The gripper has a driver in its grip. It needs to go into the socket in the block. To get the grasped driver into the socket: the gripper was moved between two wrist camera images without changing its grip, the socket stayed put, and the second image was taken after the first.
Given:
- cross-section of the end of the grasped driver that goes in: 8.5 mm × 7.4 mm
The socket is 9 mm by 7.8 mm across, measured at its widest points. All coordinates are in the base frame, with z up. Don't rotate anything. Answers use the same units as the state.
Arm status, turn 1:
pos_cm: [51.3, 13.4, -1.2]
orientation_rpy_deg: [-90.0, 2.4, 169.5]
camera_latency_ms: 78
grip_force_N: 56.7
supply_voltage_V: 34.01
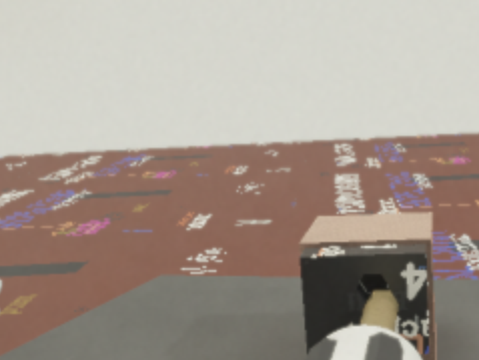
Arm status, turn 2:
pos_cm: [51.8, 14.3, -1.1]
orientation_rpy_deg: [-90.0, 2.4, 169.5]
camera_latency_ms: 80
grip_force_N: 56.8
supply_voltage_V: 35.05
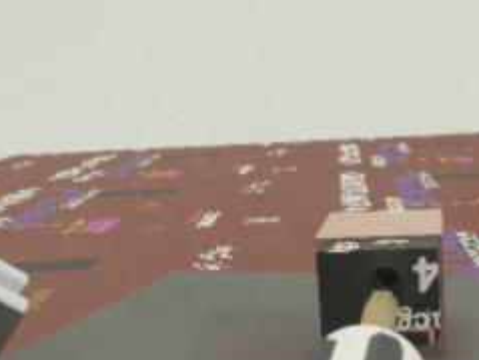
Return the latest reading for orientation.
[-90.0, 2.4, 169.5]

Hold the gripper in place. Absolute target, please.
[51.8, 14.3, -1.1]

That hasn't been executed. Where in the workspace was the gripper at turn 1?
[51.3, 13.4, -1.2]
